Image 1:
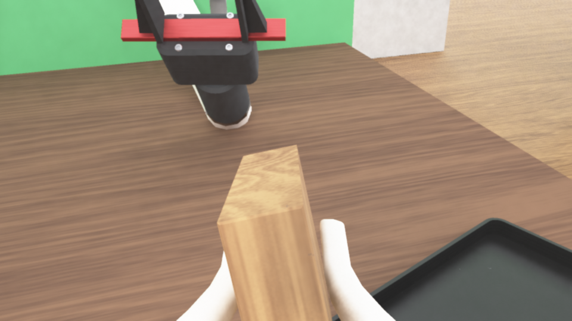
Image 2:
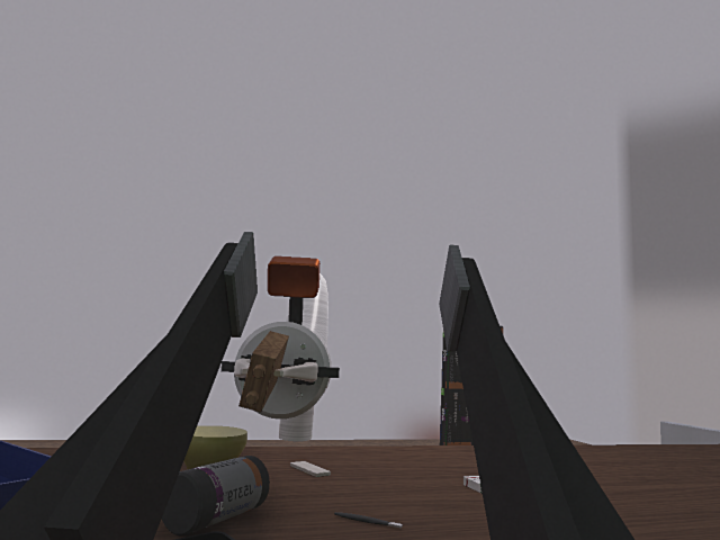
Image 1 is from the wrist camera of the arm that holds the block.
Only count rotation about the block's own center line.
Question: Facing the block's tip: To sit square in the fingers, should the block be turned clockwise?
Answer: No
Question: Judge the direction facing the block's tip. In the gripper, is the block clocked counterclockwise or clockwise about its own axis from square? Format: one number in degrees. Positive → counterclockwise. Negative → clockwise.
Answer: -12.2
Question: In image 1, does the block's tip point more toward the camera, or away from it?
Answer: Away
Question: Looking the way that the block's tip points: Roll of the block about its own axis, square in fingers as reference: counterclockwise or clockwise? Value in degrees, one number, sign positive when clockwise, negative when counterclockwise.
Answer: -12.2
